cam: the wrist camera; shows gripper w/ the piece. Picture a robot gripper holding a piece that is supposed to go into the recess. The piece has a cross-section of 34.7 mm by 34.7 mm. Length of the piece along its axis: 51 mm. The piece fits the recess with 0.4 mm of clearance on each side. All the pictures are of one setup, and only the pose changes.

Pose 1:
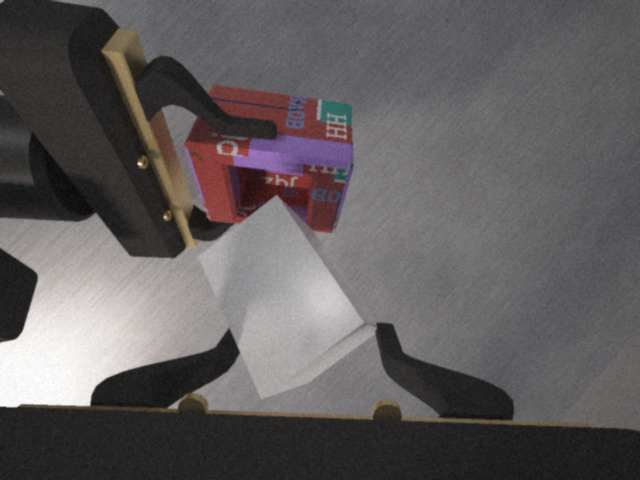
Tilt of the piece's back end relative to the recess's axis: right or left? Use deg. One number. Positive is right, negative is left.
+33
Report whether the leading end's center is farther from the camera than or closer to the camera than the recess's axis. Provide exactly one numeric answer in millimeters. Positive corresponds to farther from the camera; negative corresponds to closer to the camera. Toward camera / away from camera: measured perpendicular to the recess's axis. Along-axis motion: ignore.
-8
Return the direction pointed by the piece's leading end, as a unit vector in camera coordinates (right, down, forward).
[-0.53, -0.73, 0.44]

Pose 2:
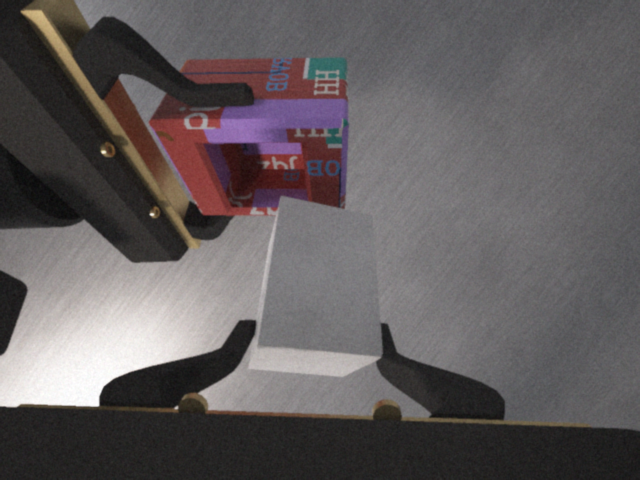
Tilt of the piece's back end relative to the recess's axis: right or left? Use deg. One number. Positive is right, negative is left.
0
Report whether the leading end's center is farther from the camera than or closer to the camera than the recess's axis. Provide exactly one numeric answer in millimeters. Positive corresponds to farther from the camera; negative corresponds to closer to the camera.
+9
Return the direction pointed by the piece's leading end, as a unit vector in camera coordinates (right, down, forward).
[0.03, -0.82, 0.57]

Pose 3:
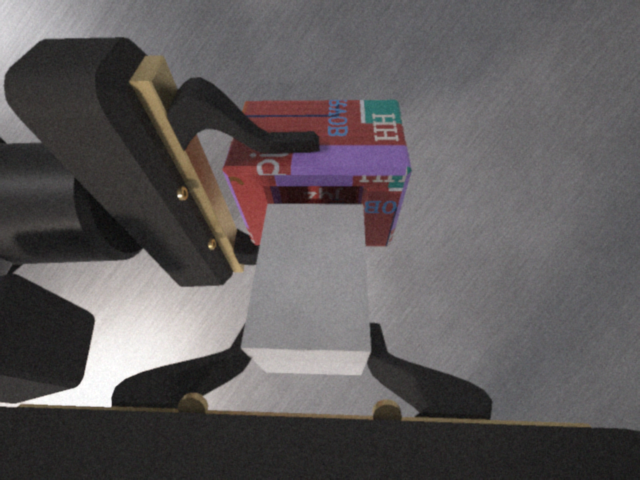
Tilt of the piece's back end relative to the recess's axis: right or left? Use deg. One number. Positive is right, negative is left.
0
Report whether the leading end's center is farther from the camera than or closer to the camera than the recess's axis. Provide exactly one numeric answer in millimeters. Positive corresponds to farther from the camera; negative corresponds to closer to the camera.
0
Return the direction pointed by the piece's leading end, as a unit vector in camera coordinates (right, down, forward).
[0.03, -0.82, 0.57]

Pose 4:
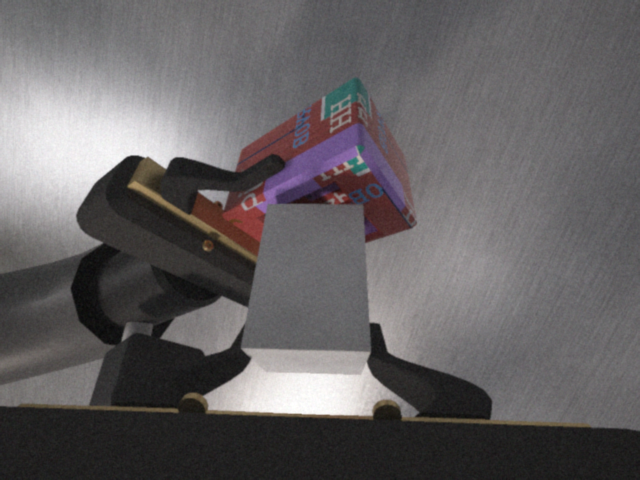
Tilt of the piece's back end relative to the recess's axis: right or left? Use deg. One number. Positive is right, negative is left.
0
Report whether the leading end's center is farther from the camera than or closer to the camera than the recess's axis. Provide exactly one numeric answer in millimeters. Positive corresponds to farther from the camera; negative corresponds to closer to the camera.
-2
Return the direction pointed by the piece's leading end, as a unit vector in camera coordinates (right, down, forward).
[0.03, -0.82, 0.57]

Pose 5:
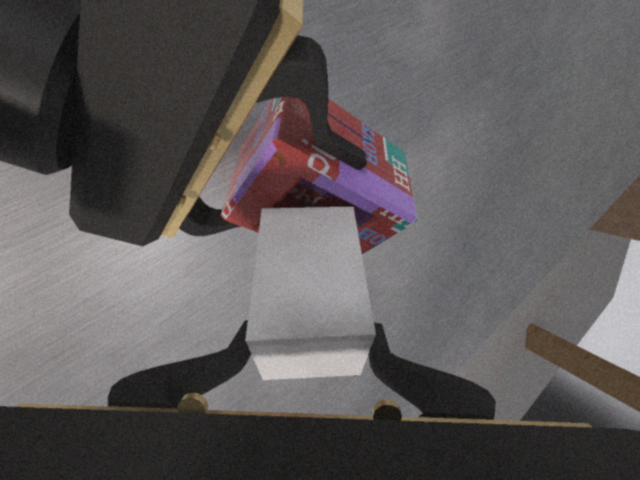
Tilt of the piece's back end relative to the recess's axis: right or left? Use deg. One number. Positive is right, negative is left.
+5
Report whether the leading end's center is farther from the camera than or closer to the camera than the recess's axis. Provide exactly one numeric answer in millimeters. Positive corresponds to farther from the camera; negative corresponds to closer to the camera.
+4
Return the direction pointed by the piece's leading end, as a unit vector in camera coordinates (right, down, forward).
[-0.06, -0.75, 0.66]

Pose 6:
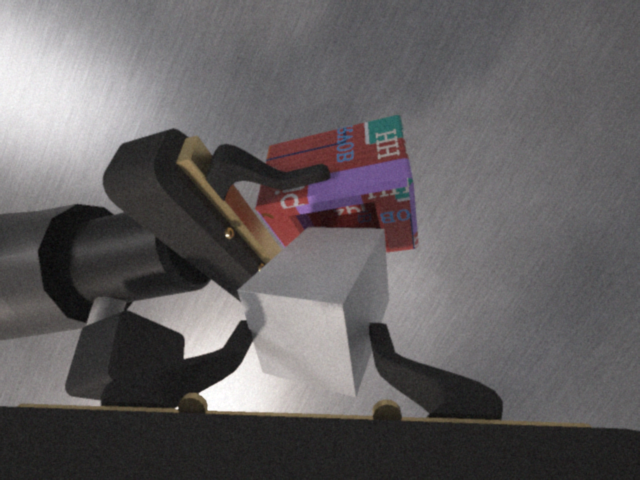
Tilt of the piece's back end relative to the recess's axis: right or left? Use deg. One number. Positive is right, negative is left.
-19
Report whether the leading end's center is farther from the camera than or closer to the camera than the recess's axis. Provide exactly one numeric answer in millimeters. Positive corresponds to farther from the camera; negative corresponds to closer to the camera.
+1
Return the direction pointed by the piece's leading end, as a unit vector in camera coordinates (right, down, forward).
[0.38, -0.41, 0.83]
